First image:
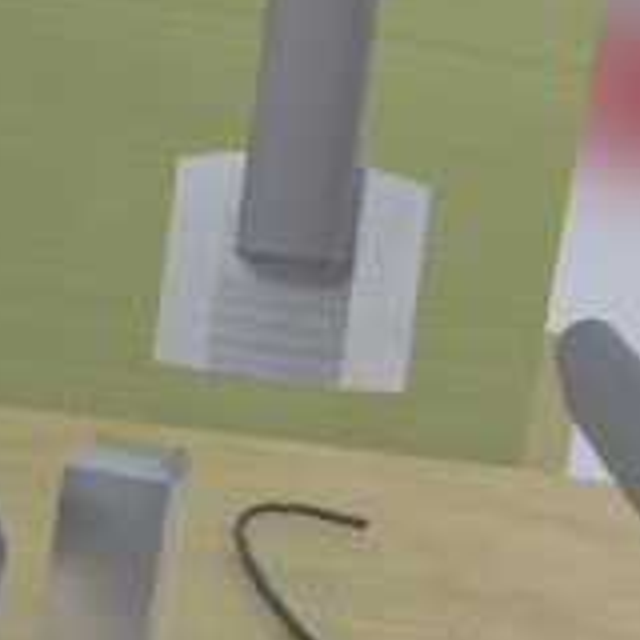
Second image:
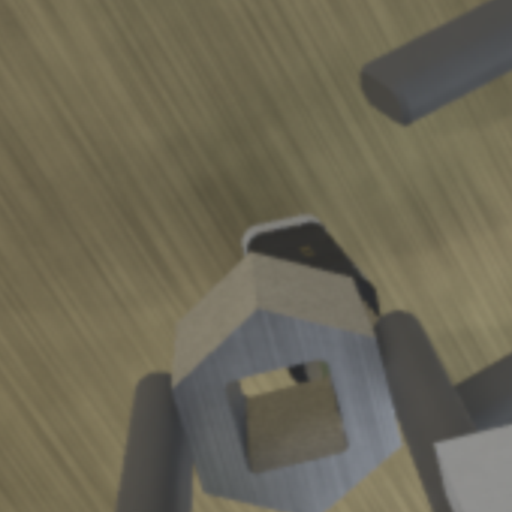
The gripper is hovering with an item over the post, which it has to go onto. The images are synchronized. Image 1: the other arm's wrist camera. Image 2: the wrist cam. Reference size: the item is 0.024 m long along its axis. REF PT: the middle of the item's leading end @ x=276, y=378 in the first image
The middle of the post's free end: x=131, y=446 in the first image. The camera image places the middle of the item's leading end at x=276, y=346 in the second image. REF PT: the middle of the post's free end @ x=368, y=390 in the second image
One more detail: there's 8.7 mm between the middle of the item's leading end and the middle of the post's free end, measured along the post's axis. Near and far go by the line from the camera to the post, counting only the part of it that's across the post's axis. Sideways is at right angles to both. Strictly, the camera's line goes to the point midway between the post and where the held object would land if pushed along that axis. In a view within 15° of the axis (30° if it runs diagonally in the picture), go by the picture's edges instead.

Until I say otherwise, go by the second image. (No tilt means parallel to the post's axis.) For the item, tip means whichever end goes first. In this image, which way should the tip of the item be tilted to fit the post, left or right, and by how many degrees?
Left, 5 degrees
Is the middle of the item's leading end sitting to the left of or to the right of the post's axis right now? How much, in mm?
Left, 9.0 mm
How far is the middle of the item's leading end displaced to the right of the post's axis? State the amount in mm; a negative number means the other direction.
-9.0
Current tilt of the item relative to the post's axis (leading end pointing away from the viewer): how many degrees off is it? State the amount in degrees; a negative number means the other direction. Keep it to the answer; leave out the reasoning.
-1
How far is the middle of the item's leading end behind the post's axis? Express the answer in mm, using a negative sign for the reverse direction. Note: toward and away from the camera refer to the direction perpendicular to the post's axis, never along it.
-16.5
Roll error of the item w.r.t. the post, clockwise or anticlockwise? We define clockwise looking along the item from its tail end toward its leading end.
Anticlockwise
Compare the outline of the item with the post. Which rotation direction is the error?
Counterclockwise
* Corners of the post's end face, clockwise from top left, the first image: x=74, y=445, x=98, y=432, x=186, y=448, x=168, y=462
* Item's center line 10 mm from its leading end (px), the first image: x=287, y=294
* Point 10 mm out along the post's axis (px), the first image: x=144, y=358
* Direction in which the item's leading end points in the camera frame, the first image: [-0.13, 0.99, 0.01]
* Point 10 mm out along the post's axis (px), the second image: x=382, y=413
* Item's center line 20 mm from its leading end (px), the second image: x=285, y=403
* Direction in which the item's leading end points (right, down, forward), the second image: [0.00, -0.32, 0.95]
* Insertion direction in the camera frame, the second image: [-0.08, -0.27, 0.96]
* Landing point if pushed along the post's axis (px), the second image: x=268, y=329
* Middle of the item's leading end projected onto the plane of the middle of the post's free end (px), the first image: x=265, y=450
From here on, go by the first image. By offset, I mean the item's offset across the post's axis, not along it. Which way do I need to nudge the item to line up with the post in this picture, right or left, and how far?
Left, 15.2 mm
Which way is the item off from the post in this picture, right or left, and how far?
Right, 15.2 mm
